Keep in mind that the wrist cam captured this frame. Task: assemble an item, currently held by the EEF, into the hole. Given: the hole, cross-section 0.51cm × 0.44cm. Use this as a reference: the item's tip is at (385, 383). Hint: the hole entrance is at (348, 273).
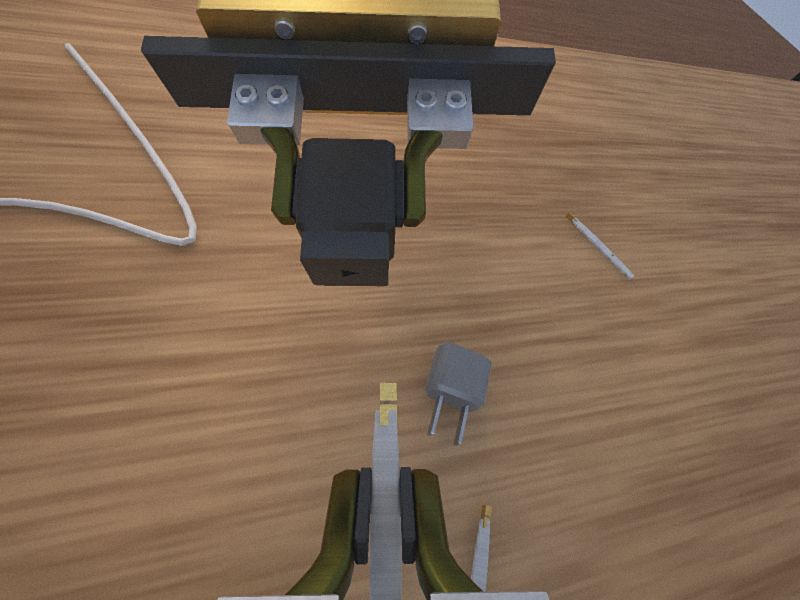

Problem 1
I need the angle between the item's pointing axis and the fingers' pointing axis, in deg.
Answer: 53.9
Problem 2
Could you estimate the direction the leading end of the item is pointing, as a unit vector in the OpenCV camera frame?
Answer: [-0.01, -0.96, 0.28]
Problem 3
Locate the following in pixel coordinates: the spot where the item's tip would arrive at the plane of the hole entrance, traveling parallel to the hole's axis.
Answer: (386, 268)
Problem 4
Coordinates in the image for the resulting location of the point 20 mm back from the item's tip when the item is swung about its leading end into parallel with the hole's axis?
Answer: (384, 482)
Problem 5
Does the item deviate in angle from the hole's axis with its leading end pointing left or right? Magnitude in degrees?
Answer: 0.5 degrees left
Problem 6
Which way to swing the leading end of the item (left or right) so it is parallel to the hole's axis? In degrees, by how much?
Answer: 0.5 degrees right
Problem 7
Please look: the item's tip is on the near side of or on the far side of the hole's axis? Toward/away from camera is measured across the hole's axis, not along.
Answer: Near side
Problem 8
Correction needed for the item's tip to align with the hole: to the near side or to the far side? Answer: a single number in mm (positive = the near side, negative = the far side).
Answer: -4
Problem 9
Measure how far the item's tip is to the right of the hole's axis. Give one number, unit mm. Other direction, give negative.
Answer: +9
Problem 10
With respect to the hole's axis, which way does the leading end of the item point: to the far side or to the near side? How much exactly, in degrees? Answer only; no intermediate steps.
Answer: 0.5 degrees to the near side
